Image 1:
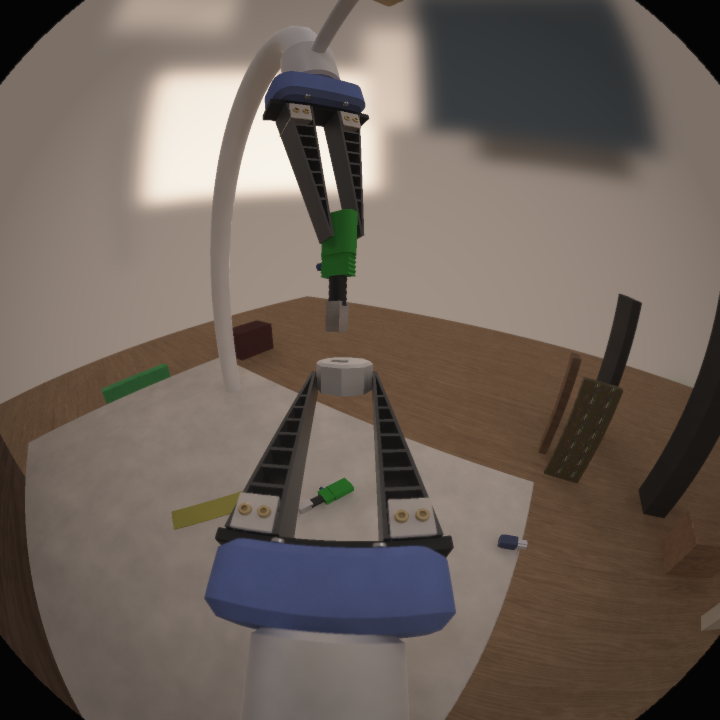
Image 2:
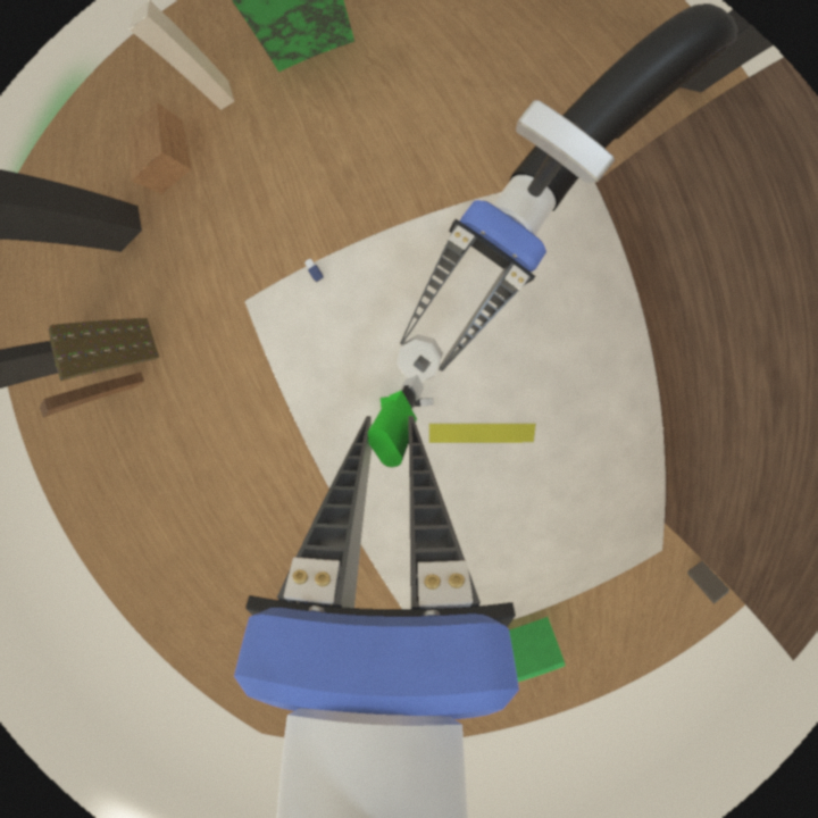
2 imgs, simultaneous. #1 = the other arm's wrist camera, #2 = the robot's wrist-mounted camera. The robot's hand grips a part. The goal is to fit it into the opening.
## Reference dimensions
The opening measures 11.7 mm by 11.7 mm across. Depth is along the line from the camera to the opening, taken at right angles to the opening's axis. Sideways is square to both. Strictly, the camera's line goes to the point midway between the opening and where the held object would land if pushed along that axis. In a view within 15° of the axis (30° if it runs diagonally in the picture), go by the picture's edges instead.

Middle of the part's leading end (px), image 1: (336, 331)
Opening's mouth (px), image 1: (339, 360)
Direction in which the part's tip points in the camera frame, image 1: [-0.02, 1.00, 0.09]
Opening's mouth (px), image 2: (422, 364)
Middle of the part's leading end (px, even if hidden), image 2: (414, 383)
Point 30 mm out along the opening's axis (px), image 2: (416, 377)
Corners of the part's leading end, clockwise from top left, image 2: (405, 379), (417, 374), (423, 386), (411, 391)
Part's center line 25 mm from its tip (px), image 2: (408, 397)
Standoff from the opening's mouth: 18.9 mm
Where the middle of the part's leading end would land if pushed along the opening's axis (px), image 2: (418, 374)
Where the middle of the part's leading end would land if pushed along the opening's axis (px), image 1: (336, 358)
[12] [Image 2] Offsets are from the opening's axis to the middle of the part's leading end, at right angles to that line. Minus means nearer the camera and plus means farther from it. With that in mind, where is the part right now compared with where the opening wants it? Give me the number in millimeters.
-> +10.0 mm
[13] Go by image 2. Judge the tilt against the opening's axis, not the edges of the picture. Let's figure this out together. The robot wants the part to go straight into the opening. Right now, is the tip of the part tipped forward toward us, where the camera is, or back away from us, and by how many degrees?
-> Forward toward us, 3 degrees.
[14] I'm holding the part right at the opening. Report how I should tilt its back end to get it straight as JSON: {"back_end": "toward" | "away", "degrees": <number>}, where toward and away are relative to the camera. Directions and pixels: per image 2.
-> {"back_end": "toward", "degrees": 3}
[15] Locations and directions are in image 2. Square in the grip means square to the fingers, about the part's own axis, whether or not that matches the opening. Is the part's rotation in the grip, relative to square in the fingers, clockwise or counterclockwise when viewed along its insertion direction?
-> Counterclockwise
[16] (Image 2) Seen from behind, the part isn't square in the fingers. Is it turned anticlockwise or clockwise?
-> anticlockwise
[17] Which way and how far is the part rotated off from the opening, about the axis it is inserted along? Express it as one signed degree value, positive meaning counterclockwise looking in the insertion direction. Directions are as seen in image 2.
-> -27°
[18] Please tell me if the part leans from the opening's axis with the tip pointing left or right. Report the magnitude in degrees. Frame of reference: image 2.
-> 1° right
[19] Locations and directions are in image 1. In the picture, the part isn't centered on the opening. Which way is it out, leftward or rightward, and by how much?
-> Leftward, 1.9 mm
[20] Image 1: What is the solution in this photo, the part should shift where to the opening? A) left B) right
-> B
